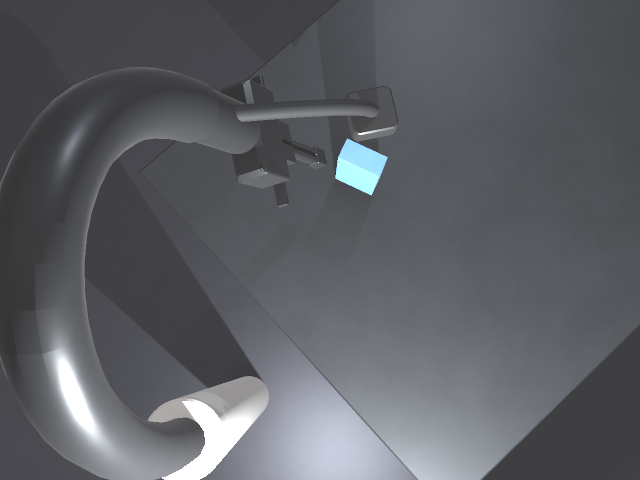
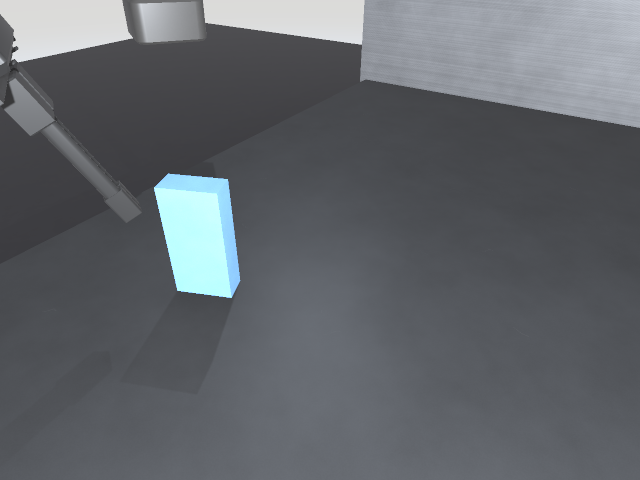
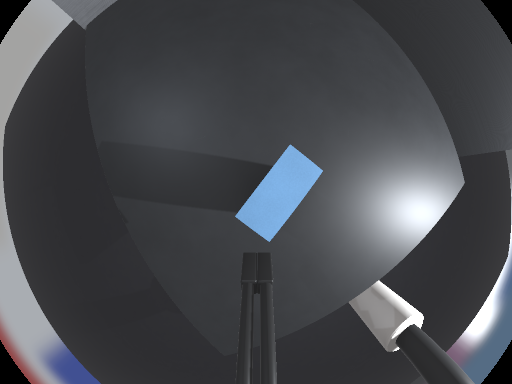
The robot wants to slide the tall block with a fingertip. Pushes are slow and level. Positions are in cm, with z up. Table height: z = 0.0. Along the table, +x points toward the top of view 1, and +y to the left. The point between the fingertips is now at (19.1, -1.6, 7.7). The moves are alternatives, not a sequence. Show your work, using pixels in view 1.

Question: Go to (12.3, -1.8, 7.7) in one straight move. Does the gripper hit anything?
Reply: Path of the gripper's tip: (320, 159) to (321, 222)
Height above the table: 7.7 cm to 7.7 cm
Nothing is in the way.
Answer: No.

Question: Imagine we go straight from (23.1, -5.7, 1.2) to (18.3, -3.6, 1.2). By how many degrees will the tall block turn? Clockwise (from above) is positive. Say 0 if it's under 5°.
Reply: Center of mass: (360, 168)
Path: (354, 140) to (336, 180)
Looking along the push, its line passes 2.0 cm right of the center of mass.
Pushing on the right turns it counterclockwise.
Answer: -61

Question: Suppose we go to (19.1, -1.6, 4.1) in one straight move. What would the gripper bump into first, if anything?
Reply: Path of the gripper's tip: (320, 159) to (319, 167)
Height above the table: 7.7 cm to 4.1 cm
Nothing is in the way.
Answer: Nothing

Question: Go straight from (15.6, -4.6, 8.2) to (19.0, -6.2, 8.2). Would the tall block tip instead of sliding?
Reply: Center of mass: (360, 168)
Path: (348, 190) to (363, 159)
The push is 8.2 cm up, and the edge of the base is 1.1 cm past the center of mass.
Tipping takes table friction over about 0.1, and most tables have more.
Answer: Yes

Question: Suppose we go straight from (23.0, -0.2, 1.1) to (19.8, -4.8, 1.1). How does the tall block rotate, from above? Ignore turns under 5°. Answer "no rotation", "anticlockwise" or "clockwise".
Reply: Center of mass: (360, 168)
Path: (307, 141) to (347, 168)
Looking along the push, its line passes 0.1 cm left of the center of mass.
That leaves almost no lever to turn it.
Answer: no rotation

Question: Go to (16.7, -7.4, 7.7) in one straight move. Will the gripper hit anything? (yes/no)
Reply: Path of the gripper's tip: (320, 159) to (374, 181)
Height above the table: 7.7 cm to 7.7 cm
After 1.5 cm, a finger hits the tall block at (337, 160).
Answer: yes
